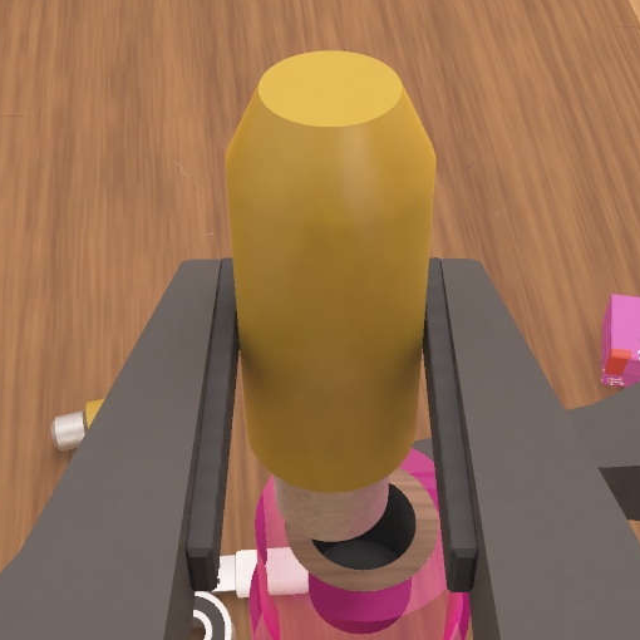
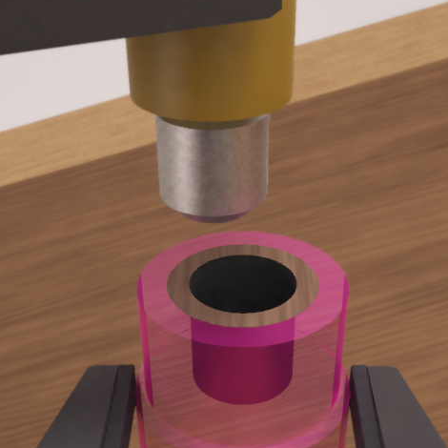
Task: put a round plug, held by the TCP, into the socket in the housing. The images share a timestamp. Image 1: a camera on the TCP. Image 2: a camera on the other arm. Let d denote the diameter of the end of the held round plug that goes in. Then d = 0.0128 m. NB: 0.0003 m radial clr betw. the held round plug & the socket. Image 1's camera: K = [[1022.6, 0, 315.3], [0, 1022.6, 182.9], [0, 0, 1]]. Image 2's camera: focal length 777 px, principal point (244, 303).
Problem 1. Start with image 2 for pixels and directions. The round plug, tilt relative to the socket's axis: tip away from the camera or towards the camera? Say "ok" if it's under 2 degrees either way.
ok
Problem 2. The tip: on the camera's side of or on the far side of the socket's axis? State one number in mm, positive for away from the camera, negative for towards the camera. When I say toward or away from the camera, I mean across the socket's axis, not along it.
4
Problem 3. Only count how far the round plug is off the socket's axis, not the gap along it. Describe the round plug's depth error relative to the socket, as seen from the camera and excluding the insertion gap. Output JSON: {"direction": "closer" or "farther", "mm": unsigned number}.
{"direction": "farther", "mm": 4}
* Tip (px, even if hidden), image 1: (331, 502)
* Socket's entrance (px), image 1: (361, 520)
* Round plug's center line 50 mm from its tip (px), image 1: (330, 139)
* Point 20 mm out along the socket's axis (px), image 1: (364, 411)
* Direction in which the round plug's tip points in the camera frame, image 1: [0.01, 0.80, 0.60]
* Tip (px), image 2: (214, 205)
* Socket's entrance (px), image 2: (242, 282)
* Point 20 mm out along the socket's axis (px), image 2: (243, 127)
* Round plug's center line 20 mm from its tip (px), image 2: (210, 35)
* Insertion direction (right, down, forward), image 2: [0.00, 0.83, 0.56]
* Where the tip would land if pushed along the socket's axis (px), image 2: (215, 266)
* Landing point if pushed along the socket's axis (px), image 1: (331, 546)
